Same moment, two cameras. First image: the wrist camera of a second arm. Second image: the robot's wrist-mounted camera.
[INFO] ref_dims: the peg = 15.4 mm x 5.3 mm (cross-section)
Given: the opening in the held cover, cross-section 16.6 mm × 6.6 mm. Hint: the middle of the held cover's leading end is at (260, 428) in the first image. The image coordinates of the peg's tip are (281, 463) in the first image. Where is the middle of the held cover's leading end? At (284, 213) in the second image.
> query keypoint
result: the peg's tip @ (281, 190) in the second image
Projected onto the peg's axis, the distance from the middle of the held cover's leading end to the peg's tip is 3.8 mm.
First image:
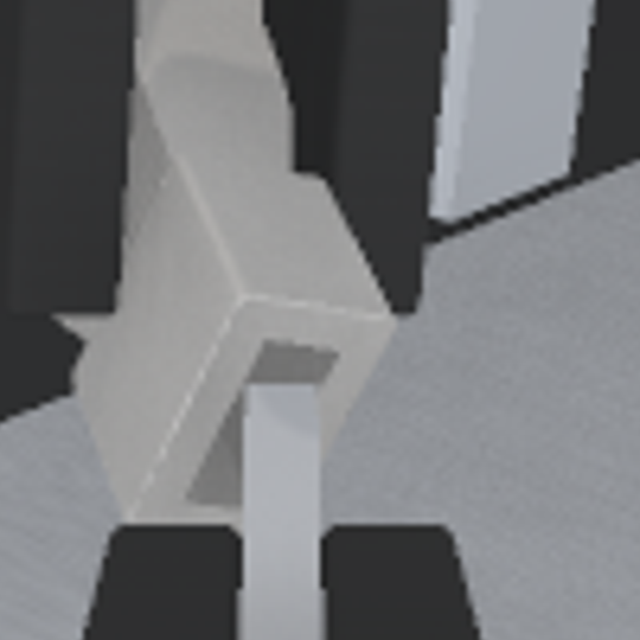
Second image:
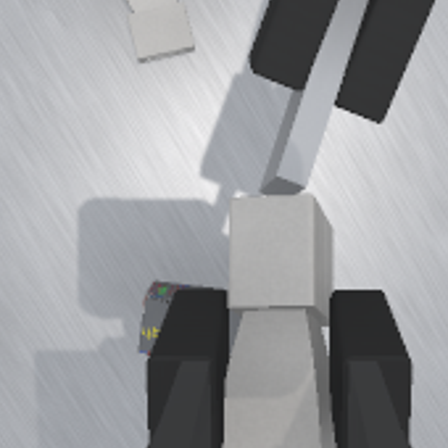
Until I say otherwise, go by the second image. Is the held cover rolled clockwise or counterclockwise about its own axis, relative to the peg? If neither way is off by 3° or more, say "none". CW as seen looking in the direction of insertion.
counterclockwise
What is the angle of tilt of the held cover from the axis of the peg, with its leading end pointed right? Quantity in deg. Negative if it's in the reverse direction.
-17.7
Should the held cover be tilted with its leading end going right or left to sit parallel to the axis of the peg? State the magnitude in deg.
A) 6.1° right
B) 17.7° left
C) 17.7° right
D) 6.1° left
C
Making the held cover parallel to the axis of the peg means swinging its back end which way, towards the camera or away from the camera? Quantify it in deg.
2.6° away
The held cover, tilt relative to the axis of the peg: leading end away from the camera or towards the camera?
away
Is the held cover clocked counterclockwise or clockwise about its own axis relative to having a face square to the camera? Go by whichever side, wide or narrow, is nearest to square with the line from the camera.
counterclockwise
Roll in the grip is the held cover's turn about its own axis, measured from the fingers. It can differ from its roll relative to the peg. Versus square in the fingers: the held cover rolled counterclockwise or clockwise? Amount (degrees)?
10.7° counterclockwise
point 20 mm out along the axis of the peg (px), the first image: (281, 310)
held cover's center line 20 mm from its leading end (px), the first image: (190, 268)
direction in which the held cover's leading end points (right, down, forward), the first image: [0.29, 0.70, -0.65]
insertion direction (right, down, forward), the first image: [0.00, 0.66, -0.75]
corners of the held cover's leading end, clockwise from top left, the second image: (228, 197), (313, 192), (333, 228), (258, 231)
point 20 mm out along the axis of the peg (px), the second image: (245, 299)
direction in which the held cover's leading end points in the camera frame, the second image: [0.00, -0.99, 0.15]
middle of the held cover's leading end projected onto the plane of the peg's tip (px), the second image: (291, 193)
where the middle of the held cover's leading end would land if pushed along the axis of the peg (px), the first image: (259, 459)
